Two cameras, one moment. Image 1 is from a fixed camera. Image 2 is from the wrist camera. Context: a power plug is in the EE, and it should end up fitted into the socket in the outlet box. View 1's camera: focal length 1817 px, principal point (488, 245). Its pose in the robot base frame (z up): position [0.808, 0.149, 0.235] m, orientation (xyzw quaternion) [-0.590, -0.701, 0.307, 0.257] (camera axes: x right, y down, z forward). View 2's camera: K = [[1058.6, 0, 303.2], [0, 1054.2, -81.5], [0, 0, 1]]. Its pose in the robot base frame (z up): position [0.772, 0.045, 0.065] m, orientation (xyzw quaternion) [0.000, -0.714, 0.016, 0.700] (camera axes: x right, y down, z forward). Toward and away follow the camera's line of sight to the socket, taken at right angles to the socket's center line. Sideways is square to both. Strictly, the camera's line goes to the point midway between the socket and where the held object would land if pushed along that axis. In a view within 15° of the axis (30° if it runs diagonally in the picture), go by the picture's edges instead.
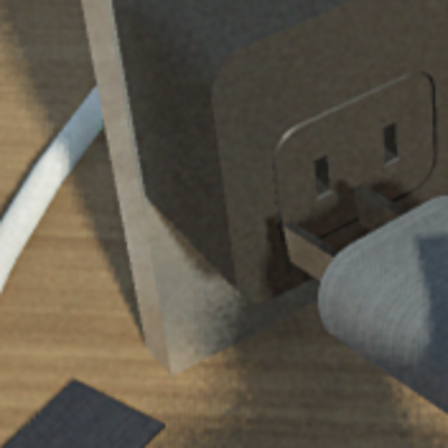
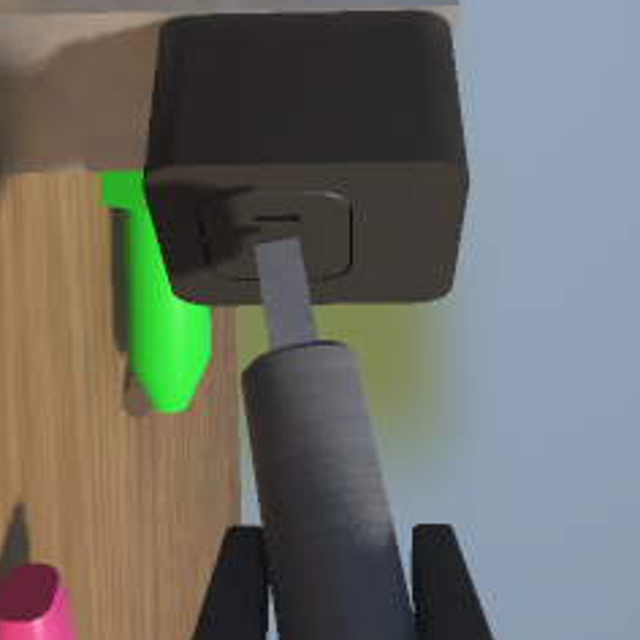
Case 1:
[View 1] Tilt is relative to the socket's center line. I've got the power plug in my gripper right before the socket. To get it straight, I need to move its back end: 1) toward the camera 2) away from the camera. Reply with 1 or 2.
2
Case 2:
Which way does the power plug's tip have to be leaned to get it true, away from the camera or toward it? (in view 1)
Toward
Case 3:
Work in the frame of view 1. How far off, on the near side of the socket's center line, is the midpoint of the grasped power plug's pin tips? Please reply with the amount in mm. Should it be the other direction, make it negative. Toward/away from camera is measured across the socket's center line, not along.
7.2
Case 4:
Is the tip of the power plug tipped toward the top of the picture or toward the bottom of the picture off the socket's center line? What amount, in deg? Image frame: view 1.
8° down
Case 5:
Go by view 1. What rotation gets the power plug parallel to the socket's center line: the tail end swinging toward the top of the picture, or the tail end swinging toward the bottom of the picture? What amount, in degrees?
8° down
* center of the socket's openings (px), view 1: (358, 160)
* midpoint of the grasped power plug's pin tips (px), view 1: (324, 221)
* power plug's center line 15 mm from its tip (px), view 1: (386, 259)
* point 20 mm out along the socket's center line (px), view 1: (436, 229)
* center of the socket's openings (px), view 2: (277, 239)
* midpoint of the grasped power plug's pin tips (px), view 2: (277, 258)
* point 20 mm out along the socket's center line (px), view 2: (275, 365)
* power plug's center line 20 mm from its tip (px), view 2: (303, 400)
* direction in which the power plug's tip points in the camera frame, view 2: [-0.19, -0.74, 0.64]
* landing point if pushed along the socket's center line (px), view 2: (278, 201)
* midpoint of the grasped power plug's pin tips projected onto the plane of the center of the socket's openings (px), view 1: (289, 188)
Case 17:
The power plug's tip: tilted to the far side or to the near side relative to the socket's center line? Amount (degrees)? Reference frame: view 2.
2° to the near side
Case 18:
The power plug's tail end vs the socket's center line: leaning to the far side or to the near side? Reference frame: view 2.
far side
